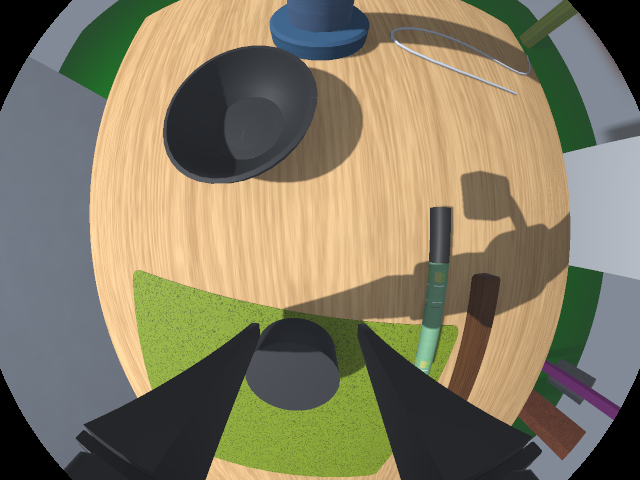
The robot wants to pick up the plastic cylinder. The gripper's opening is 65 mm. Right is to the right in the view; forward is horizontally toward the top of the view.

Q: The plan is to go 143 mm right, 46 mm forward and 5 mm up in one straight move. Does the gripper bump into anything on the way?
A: Yes
